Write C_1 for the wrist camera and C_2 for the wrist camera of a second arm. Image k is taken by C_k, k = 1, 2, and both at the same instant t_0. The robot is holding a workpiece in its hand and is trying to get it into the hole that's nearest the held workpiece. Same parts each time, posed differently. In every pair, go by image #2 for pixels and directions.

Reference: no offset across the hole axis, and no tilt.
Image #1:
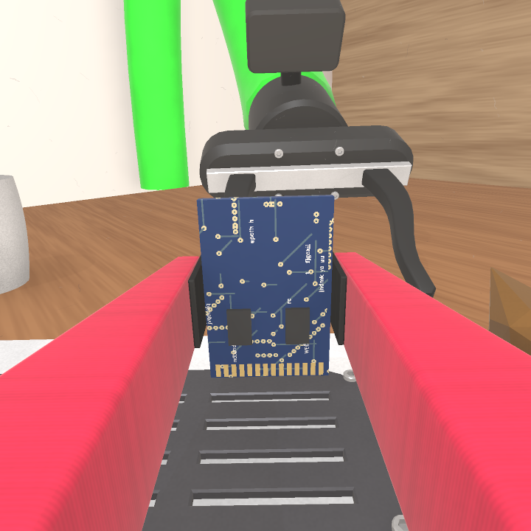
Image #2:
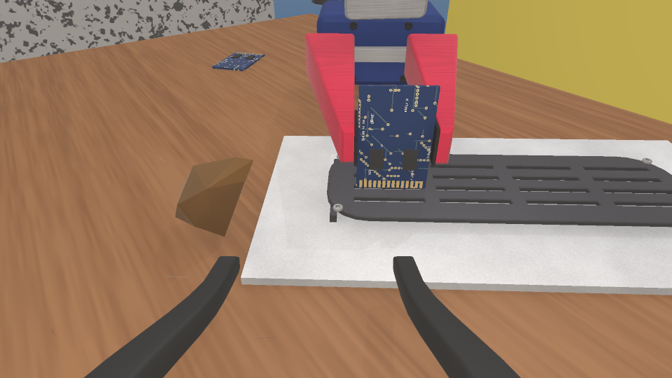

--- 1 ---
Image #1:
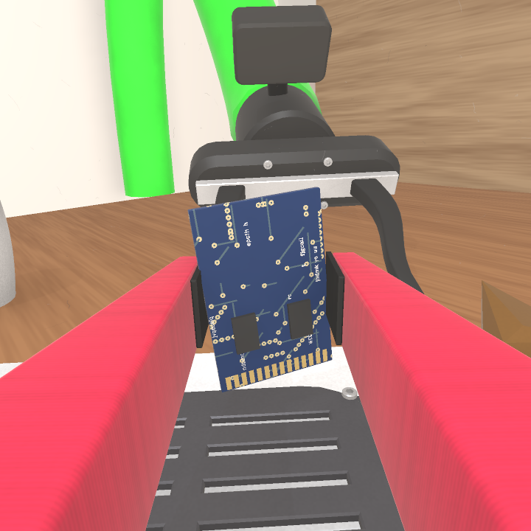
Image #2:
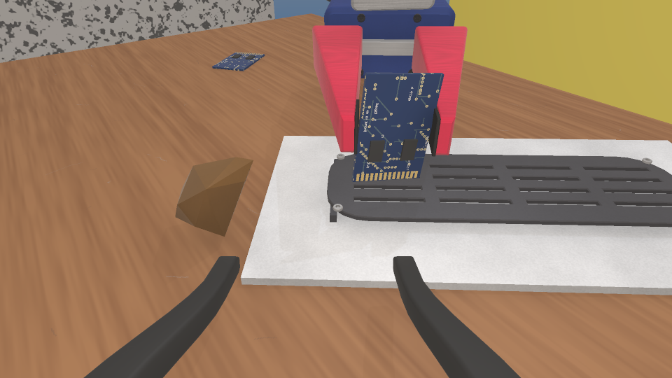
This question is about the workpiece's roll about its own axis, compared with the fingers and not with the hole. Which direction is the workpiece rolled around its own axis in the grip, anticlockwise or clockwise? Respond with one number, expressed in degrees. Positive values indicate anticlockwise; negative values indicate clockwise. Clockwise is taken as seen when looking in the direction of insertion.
17
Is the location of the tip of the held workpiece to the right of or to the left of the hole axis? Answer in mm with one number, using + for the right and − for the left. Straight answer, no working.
-2.1
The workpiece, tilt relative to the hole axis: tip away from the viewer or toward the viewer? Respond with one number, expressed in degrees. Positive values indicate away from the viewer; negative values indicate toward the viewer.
-1
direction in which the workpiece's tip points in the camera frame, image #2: [-0.08, 0.82, 0.57]
